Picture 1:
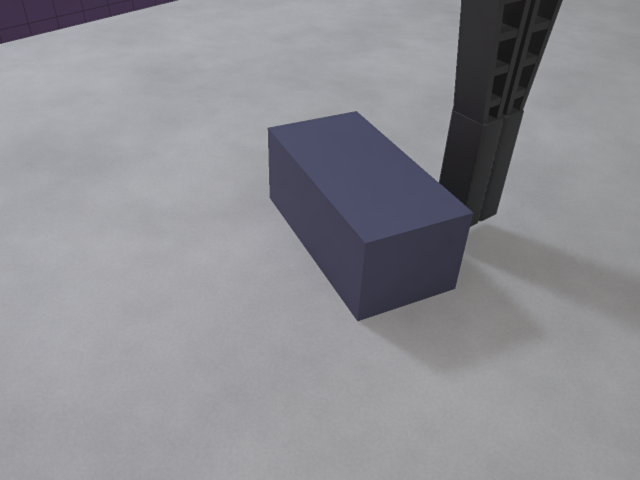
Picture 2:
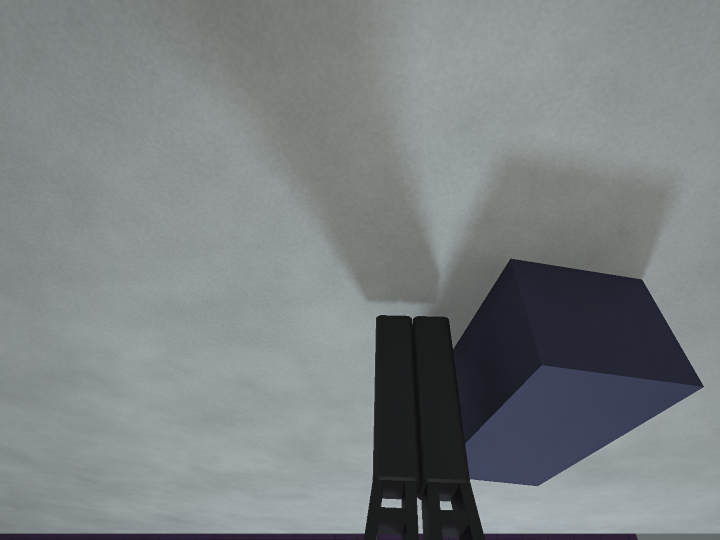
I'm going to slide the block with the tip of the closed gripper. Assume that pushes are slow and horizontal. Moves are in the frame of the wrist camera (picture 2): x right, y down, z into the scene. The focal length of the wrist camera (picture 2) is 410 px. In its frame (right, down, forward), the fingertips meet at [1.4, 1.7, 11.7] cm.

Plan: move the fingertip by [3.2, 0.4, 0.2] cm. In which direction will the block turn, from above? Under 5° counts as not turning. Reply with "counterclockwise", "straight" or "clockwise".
clockwise

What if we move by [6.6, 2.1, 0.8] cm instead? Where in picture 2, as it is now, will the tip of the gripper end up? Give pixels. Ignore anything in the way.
[623, 394]

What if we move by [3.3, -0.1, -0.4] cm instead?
[532, 328]

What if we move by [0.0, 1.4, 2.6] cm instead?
[401, 360]
